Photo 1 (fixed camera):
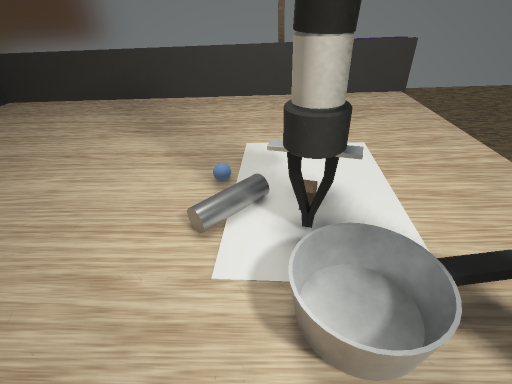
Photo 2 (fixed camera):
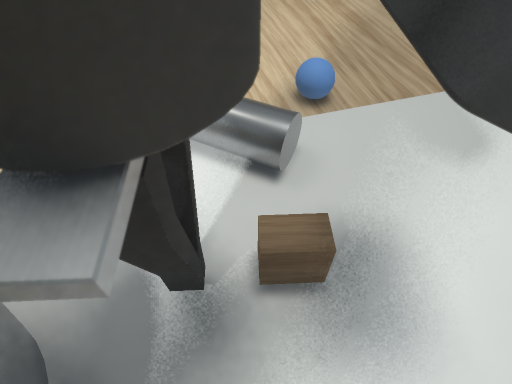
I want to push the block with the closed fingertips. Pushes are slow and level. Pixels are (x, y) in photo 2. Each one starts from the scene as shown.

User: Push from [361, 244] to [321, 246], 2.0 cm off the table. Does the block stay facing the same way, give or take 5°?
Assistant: Yes.

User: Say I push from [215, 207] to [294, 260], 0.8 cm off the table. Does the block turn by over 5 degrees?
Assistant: Yes.
